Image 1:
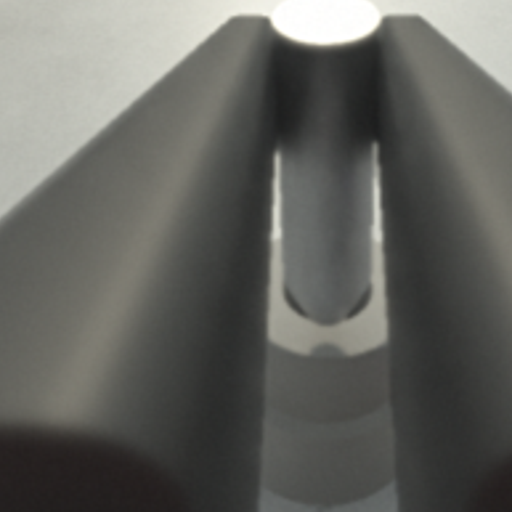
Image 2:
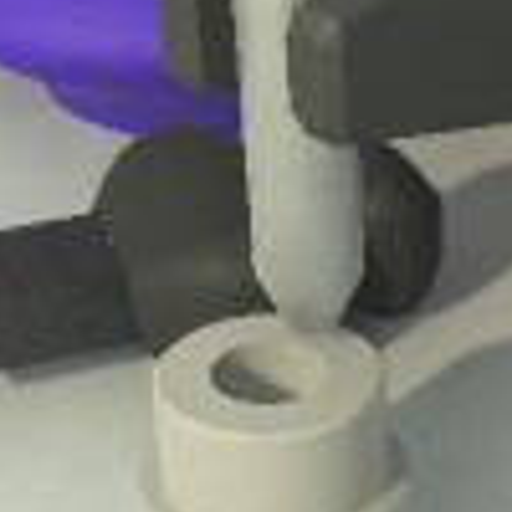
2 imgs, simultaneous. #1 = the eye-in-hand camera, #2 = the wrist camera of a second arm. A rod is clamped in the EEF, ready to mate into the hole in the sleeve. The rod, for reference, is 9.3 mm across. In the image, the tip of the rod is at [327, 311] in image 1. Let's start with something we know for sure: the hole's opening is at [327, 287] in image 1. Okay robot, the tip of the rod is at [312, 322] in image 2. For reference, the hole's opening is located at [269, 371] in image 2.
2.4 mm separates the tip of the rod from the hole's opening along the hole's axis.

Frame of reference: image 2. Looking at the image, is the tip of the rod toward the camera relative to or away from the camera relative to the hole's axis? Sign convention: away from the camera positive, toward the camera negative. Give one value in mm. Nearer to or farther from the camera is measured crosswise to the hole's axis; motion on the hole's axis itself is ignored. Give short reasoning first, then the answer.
Image 2: lower end at [312, 322], hole at [269, 371]
Image 1: lower end at [327, 311], hole at [327, 287]
Let g be the gap along the axis, d the offset away from image 2's camera, and s the offset to the right in image 2
s ≈ 4.0 mm
In image 2 it looks 4.1 mm out along the axis: 0.85 g + 0.53 d - 0.01 s = 4.1
In image 1 it looks -2.5 mm out along the axis: 0.69 g - 0.51 d - 0.52 s = -2.5
Solving: g = 2.4 mm, d = 4.0 mm
Answer: 4.0

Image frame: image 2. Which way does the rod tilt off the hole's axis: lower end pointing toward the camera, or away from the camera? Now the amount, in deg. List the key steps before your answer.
If it were straight, the rod would be seen about 59° from end-on
It's seen about 56° from end-on
Its top leans 59 - 56 = 3° toward the camera, so its lower end points away from the camera
Answer: away, 3°

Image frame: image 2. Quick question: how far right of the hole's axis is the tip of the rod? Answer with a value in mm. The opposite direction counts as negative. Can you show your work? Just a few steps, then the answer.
Lower end at [312, 322], hole at [269, 371]
Gap along the axis ≈ 2.4 mm
Pushed straight in, it lands at [313, 345]
Its miss has a component of 45.6 px right
Scale that way ≈ 11.47 px/mm
Offset = 45.6 / 11.47 = 4.0 mm
Answer: 4.0

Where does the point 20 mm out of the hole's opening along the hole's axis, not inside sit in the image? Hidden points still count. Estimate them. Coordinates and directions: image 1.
[331, 148]

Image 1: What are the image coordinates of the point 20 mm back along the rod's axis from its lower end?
[326, 159]

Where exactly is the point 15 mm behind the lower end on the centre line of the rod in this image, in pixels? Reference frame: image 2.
[303, 169]

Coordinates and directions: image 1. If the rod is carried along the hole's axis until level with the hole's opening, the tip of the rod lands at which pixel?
[326, 326]

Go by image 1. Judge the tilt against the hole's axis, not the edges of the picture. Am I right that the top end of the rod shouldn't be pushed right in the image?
No

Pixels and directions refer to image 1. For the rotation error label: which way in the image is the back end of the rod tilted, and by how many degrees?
Left, 2°
